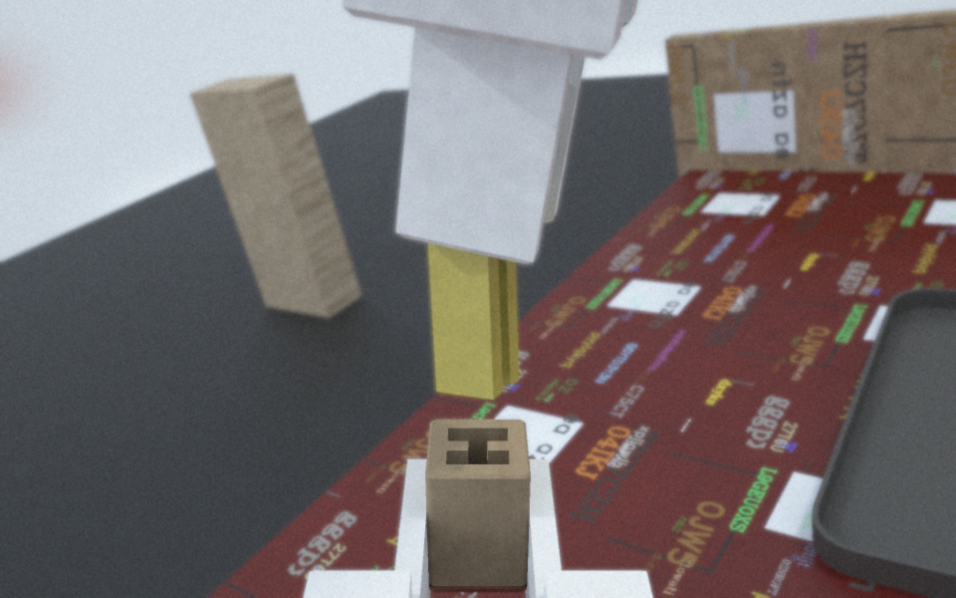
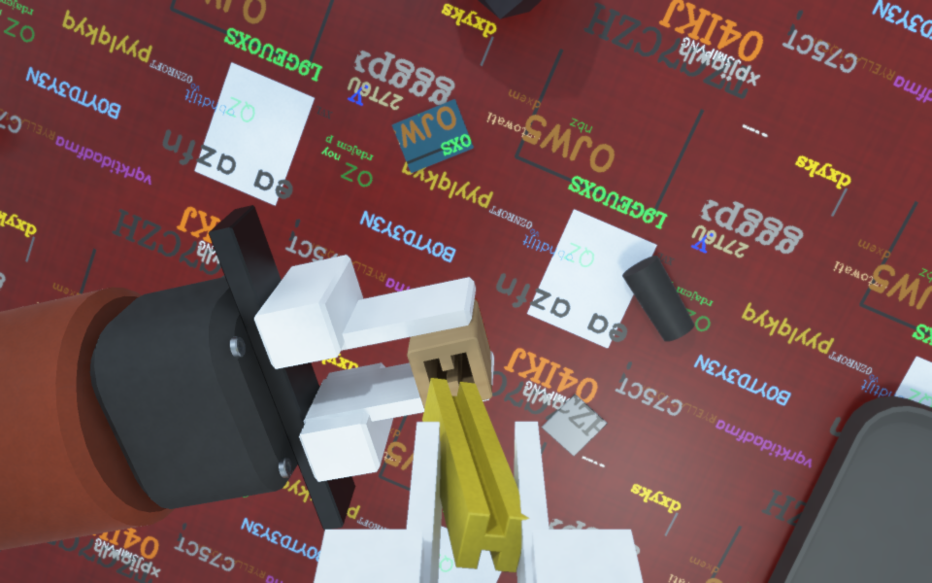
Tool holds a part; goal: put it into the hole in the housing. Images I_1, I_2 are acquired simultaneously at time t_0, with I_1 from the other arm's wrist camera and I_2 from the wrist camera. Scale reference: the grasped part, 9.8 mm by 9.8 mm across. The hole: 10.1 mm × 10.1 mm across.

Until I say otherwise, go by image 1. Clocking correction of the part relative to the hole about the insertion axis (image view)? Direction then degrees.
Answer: CCW 26 deg

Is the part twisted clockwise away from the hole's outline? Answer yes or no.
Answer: Yes

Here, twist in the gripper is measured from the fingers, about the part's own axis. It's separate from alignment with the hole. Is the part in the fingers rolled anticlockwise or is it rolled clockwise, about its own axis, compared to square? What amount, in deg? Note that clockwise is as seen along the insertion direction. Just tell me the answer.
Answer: clockwise, 12°

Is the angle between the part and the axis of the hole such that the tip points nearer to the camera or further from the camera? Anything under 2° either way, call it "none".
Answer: nearer

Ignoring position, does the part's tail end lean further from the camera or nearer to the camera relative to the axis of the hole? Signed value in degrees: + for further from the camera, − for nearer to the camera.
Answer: +10

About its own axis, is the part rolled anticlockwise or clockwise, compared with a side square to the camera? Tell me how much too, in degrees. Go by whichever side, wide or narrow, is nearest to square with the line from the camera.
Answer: clockwise, 27°
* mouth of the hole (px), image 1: [478, 445]
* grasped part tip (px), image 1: [478, 386]
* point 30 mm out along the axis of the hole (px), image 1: [478, 277]
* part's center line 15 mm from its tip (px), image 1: [474, 294]
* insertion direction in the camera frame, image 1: [0.00, 0.91, 0.42]
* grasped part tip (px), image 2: [448, 401]
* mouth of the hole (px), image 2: [450, 375]
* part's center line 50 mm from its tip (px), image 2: [490, 536]
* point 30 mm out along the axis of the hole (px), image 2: [445, 449]
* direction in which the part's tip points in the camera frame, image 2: [-0.15, -0.29, 0.94]
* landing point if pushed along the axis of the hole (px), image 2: [450, 376]
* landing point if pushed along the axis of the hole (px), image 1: [478, 445]

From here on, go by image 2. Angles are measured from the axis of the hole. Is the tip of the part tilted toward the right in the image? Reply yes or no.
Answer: no

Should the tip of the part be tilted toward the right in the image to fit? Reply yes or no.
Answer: yes
